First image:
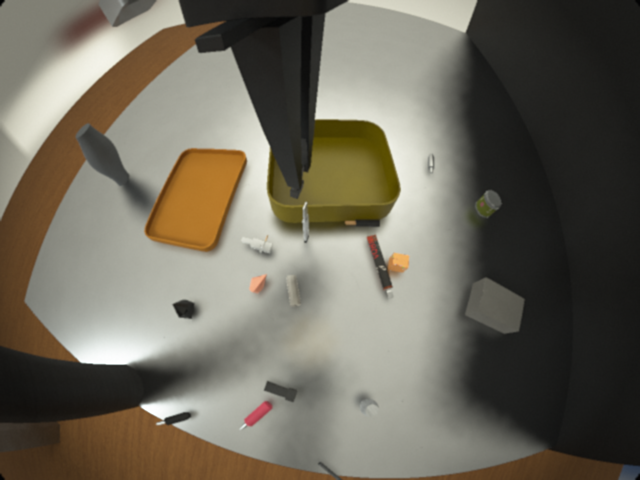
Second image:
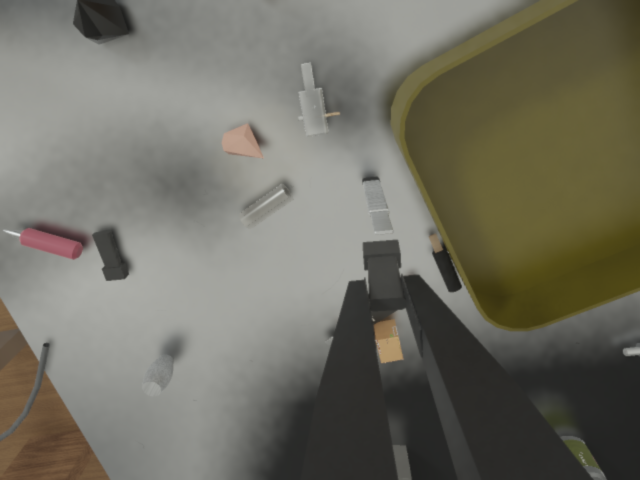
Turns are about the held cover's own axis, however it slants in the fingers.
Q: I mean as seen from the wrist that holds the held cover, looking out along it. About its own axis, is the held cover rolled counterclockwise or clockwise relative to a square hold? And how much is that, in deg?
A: 0°

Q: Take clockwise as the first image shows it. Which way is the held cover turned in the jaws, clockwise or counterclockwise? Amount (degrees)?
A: 0°
